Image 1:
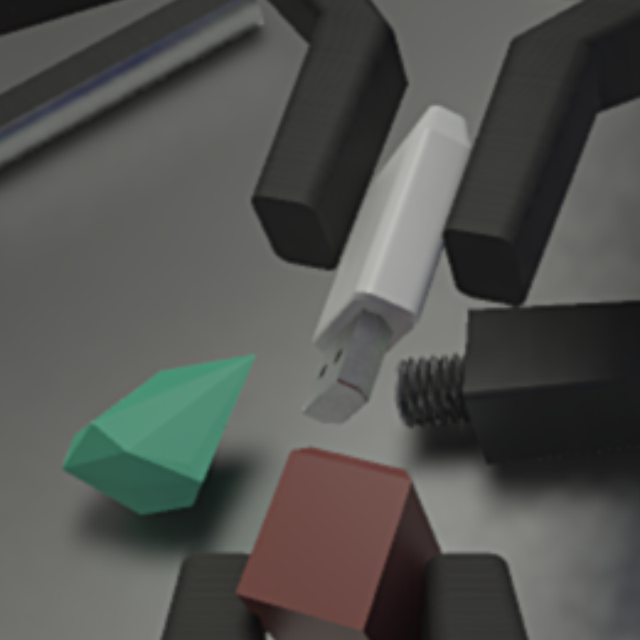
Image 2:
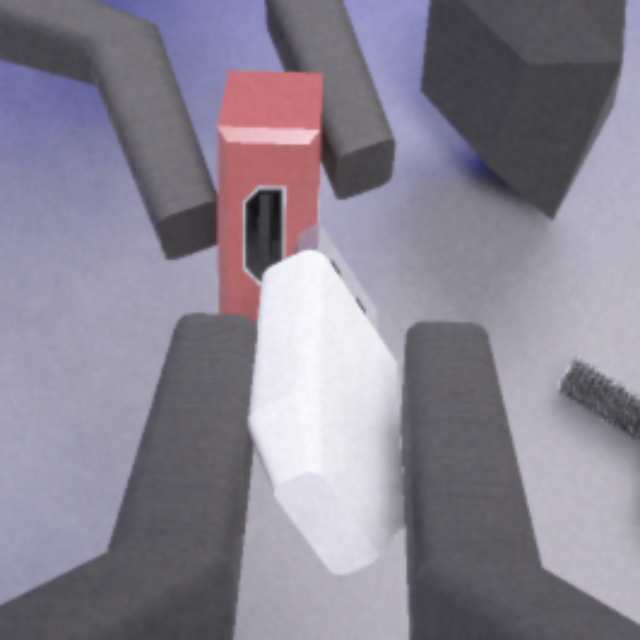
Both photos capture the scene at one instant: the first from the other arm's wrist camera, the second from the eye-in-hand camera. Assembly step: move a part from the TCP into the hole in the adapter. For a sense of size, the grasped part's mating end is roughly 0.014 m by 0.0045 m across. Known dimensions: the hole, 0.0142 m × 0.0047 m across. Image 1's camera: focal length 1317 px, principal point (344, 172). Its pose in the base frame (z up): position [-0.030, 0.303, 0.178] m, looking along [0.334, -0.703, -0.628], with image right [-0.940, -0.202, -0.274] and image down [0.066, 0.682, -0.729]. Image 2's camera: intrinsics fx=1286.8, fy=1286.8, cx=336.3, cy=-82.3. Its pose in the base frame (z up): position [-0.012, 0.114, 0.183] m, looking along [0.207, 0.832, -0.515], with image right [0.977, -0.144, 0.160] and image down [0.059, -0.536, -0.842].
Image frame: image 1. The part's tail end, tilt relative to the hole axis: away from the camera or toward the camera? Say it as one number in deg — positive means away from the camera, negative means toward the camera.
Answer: -1

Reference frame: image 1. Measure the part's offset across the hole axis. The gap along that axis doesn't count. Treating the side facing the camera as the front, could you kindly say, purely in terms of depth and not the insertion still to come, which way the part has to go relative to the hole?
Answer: Toward the front

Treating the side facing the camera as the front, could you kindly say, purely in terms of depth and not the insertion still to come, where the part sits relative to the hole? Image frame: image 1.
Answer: Behind it

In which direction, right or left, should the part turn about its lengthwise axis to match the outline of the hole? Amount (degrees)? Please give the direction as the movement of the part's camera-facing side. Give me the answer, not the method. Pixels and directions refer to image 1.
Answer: 31 degrees left

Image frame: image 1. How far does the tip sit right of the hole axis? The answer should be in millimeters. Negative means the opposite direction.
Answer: -8.9

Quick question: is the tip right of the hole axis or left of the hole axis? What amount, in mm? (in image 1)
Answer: 8.9 mm left
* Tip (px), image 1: (336, 406)
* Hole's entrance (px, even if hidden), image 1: (386, 512)
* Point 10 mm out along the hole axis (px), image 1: (415, 427)
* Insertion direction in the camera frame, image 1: [-0.33, 0.80, -0.51]
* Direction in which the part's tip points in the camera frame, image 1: [-0.32, 0.81, -0.50]
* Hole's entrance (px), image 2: (263, 236)
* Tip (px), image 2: (331, 273)
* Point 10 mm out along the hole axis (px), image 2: (258, 285)
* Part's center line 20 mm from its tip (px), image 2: (329, 388)
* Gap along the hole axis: 9.6 mm
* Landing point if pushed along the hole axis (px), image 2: (333, 225)
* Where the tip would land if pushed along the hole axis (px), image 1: (306, 485)

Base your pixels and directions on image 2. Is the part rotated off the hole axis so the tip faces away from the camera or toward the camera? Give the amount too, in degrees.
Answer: 1 degree away
